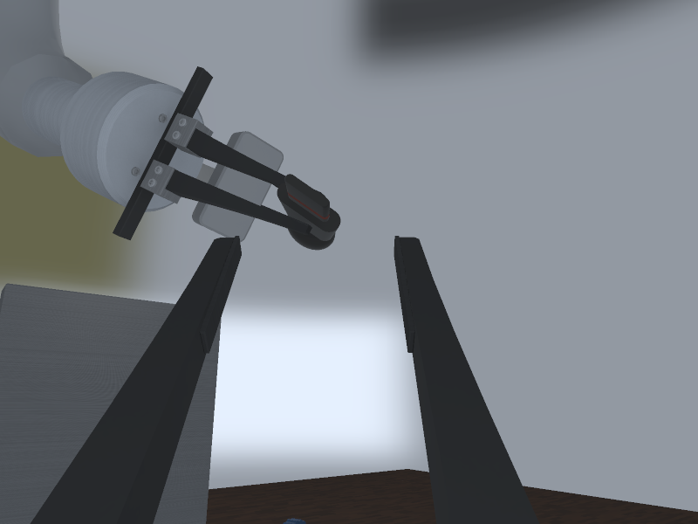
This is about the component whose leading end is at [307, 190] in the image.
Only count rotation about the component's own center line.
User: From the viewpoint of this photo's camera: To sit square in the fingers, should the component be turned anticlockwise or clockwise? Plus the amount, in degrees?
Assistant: anticlockwise, 10 deg
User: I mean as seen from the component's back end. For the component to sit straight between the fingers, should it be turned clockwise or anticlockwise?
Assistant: clockwise
